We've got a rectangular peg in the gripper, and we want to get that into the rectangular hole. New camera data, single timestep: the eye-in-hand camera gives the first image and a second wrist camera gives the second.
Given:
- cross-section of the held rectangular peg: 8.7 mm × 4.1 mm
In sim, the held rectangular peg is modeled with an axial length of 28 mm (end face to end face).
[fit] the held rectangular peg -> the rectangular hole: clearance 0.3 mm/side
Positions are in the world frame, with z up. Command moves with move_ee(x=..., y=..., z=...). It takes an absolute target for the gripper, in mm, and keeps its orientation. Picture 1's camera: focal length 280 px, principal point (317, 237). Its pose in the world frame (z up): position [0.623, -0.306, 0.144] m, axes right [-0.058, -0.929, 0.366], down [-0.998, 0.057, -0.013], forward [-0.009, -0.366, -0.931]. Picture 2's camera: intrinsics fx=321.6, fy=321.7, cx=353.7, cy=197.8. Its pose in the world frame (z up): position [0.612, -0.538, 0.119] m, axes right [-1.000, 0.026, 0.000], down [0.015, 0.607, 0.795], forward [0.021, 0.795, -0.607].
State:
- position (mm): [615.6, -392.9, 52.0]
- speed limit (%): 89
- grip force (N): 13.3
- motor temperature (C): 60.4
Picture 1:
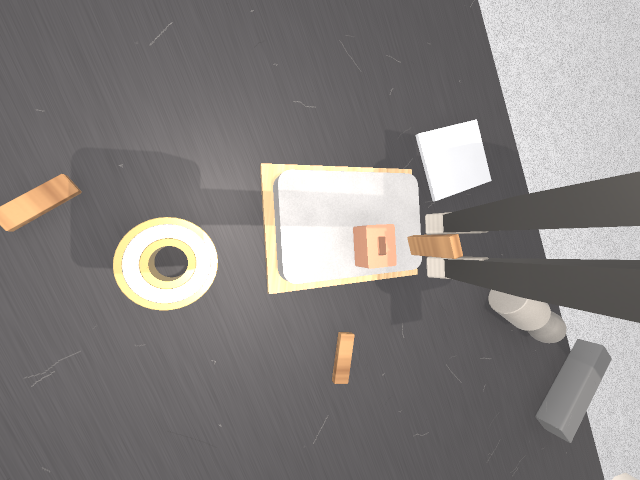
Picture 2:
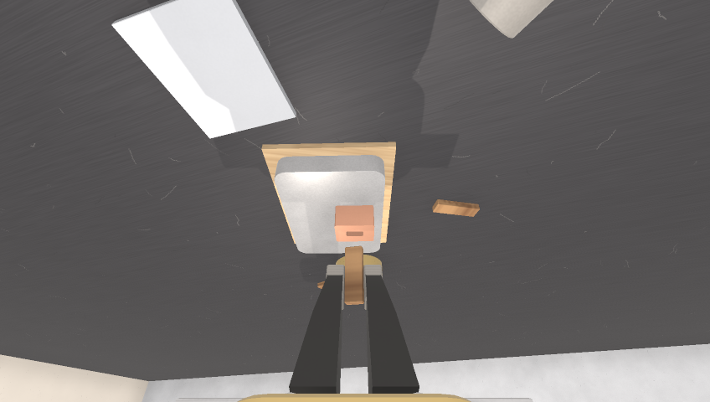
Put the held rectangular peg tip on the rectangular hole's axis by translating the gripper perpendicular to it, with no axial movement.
move_ee(x=615.5, y=-385.0, z=52.0)
